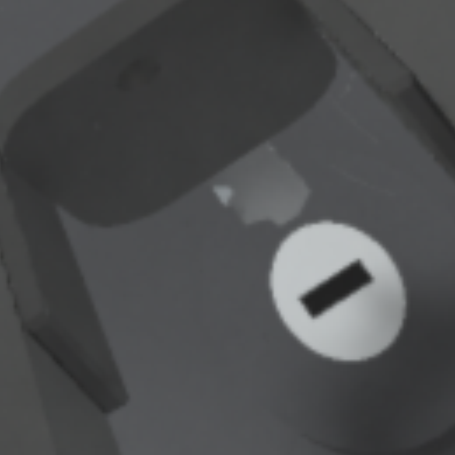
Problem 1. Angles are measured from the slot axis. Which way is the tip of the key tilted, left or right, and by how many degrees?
Left, 2 degrees
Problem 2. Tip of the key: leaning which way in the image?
Left
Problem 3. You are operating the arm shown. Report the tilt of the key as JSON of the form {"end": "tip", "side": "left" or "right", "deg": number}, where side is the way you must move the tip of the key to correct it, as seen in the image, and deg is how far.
{"end": "tip", "side": "right", "deg": 2}
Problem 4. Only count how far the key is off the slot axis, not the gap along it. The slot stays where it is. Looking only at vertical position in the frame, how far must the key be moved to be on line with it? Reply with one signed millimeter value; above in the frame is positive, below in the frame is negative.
-3.0 mm
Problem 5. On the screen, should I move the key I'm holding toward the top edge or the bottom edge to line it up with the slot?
bottom
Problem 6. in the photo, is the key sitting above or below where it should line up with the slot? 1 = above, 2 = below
1
